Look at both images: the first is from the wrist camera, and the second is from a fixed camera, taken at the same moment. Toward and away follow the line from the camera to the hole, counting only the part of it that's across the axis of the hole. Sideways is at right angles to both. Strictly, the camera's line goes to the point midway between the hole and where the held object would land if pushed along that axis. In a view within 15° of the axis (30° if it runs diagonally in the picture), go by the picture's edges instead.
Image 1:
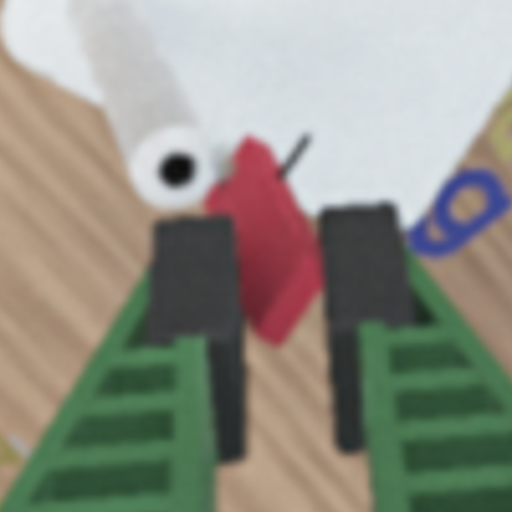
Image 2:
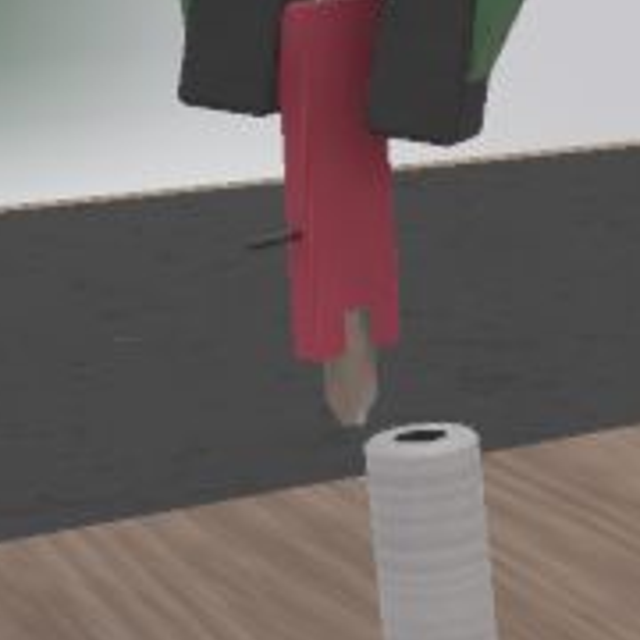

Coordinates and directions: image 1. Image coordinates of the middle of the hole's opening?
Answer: (177, 169)
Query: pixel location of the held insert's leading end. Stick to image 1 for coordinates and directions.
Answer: (225, 149)
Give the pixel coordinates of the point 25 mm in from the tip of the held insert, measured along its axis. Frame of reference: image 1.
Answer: (281, 278)
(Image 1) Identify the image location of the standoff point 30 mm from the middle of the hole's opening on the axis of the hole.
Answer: (251, 330)
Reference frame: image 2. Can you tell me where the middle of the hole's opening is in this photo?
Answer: (420, 436)
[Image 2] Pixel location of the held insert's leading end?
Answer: (353, 422)
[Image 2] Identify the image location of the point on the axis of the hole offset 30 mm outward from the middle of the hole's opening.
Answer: (380, 3)
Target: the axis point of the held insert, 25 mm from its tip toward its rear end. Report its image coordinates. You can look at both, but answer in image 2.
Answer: (331, 60)
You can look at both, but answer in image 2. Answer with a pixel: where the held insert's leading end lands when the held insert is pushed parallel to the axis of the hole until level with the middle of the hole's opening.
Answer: (355, 446)
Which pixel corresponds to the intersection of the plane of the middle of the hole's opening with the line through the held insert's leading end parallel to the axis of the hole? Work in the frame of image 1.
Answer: (221, 142)
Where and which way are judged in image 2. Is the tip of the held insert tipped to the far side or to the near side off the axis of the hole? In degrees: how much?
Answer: far side, 0.6°
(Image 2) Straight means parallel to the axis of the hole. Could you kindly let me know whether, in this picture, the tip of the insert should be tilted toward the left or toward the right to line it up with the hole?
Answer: The tip should be tilted toward the right.
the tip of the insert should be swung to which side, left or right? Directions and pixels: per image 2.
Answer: right
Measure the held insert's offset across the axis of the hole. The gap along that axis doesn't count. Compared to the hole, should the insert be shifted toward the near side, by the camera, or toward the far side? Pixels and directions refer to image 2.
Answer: Toward the far side, 1.0 mm.
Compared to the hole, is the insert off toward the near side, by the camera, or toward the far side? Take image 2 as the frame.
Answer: Toward the near side, 1.0 mm.
